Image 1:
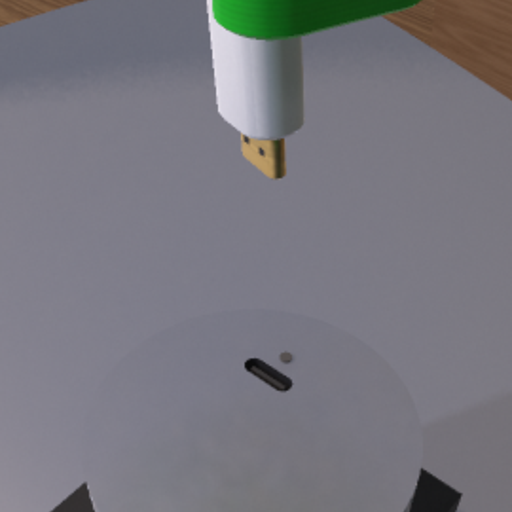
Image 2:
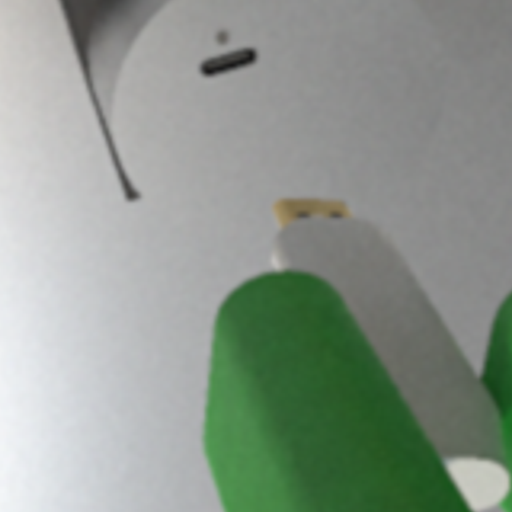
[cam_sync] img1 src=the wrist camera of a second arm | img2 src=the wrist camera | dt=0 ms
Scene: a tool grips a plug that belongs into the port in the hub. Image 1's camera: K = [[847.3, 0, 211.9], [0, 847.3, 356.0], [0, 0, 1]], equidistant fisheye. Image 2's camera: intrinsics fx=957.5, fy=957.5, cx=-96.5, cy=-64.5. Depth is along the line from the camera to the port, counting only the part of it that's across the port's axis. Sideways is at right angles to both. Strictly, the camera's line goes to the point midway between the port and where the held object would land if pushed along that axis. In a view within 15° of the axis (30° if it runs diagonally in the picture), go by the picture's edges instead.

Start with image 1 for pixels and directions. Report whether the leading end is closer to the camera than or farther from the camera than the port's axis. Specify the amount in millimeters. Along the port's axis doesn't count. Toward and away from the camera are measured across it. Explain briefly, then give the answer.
Image 1: leading end at [264, 164], port at [268, 374]
Image 2: leading end at [308, 206], port at [228, 62]
Let g be the gap along the axis, d the offset away from image 1's camera, and s the offset to the right in image 1
s ≈ -0.6 mm
In image 1 it looks 26.5 mm out along the axis: 0.65 g + 0.76 d = 26.5
In image 2 it looks 18.1 mm out along the axis: 0.53 g - 0.78 d - 0.34 s = 18.1
Solving: g = 37.7 mm, d = 2.7 mm
=> Farther, 2.7 mm
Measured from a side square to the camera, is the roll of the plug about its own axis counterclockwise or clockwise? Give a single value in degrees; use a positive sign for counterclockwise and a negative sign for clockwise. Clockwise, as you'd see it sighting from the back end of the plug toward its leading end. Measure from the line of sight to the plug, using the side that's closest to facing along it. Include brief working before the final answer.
Across its leading end, its midline runs from [255, 167] to [272, 161]
Square to the camera, that would run from [254, 165] to [273, 164]
So it's rolled about 30° counterclockwise
=> +30
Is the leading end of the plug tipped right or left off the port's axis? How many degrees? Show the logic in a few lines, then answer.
Leading end at [264, 164]
10 mm back along its center line: [259, 95]
If it were straight, that would be at [263, 97]
The difference has a component of 4.2 px left
At about 8.36 px/mm, that's 4.2 / 8.36 = 0.5 mm
Its back end leans asin(0.5 / 10) = 3° that way, so its leading end points right
=> Right, 3°
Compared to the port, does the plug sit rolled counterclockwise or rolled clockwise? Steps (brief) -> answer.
Across its leading end, its midline runs from [255, 167] to [272, 161]
Matched to the port, that would run from [257, 169] to [270, 160]
So it's rolled about 18° clockwise
=> Clockwise
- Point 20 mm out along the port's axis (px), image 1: [268, 281]
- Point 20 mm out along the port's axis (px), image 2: [274, 130]
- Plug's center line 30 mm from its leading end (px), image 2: [421, 423]
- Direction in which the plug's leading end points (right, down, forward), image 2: [0.07, -0.35, 0.93]
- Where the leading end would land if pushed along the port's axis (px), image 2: [212, 57]
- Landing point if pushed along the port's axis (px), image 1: [264, 361]
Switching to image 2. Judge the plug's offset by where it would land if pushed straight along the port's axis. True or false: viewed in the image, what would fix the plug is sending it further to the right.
True
